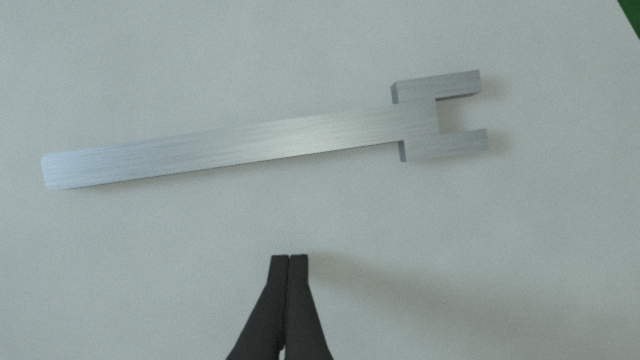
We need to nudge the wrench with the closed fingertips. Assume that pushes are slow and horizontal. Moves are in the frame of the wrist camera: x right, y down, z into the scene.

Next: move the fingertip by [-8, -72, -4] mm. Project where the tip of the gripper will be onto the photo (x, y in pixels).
[270, 86]

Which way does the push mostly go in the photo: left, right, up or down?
up

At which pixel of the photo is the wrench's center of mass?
[287, 139]

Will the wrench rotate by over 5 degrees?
Yes.

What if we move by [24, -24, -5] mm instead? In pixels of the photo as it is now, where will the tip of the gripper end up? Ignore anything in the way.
[348, 206]

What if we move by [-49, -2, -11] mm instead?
[158, 265]

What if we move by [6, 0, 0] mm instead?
[305, 263]

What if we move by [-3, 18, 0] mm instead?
[282, 307]

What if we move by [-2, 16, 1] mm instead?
[285, 301]

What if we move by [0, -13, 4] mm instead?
[290, 231]
